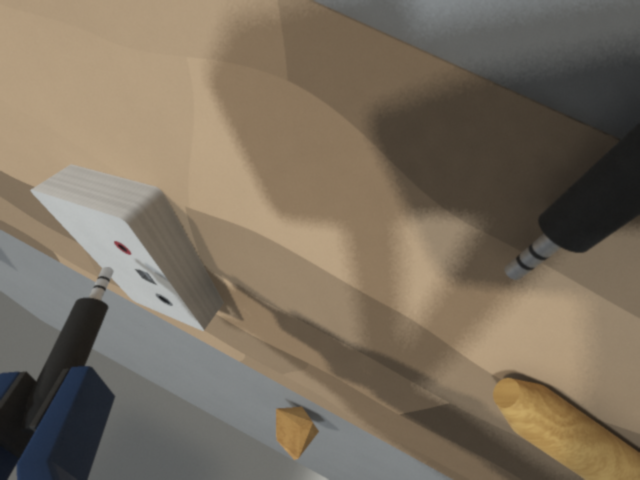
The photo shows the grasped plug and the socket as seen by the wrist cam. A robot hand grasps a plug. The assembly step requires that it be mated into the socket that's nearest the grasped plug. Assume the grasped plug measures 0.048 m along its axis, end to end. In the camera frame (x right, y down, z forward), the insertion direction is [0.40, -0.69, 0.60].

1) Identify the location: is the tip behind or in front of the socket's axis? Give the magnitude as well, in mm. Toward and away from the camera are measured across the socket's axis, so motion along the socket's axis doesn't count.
in front, 1.9 mm

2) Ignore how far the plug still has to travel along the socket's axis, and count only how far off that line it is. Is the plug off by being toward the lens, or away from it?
Toward the lens, 1.9 mm.

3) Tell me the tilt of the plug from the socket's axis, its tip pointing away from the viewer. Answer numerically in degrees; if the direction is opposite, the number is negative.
23
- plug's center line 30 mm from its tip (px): (69, 356)
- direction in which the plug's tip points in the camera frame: [-0.08, -0.74, 0.67]
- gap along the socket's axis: 8.9 mm
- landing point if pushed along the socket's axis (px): (128, 250)
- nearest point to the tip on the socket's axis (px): (102, 266)
